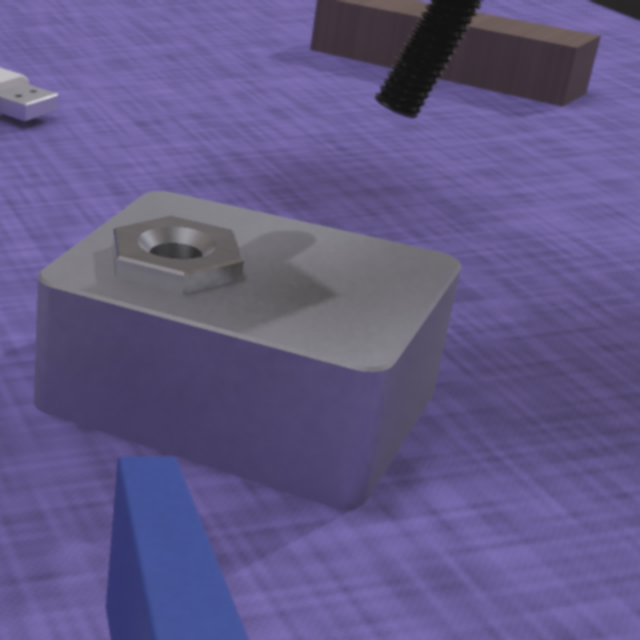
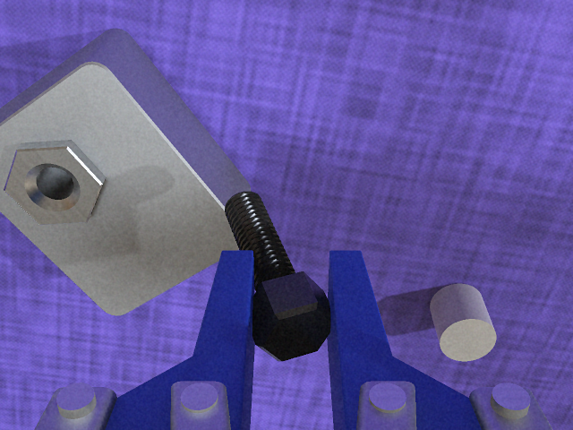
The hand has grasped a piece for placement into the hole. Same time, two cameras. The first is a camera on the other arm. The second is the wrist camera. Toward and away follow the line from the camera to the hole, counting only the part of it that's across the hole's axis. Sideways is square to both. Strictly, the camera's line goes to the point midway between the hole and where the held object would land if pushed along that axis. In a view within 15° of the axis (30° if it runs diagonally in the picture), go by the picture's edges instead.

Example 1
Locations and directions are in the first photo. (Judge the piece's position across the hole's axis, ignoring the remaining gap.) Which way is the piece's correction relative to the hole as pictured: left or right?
Left
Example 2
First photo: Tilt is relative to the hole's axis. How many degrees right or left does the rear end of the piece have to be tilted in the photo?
20° left.
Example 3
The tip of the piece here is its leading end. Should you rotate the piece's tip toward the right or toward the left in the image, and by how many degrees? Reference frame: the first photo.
Toward the right, 20°
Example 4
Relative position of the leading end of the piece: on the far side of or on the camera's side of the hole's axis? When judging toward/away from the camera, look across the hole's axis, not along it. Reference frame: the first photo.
far side
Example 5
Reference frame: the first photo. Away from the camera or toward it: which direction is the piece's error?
Away from the camera.
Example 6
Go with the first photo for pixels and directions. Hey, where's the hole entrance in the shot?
[176, 242]
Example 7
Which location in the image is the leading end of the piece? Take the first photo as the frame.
[395, 108]
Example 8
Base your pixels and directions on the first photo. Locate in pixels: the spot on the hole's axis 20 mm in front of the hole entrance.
[188, 118]
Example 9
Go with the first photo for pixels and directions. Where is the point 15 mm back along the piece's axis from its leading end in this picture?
[444, 22]
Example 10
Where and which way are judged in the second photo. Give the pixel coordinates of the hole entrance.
[52, 188]
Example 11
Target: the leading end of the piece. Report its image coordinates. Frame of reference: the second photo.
[243, 205]
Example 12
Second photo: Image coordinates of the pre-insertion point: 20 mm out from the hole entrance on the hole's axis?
[23, 238]
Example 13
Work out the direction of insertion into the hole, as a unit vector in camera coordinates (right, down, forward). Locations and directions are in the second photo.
[0.00, -0.53, 0.85]
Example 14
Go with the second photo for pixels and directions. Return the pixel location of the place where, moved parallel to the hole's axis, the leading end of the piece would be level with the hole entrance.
[246, 171]
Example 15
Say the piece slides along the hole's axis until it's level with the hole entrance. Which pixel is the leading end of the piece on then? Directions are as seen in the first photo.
[380, 190]
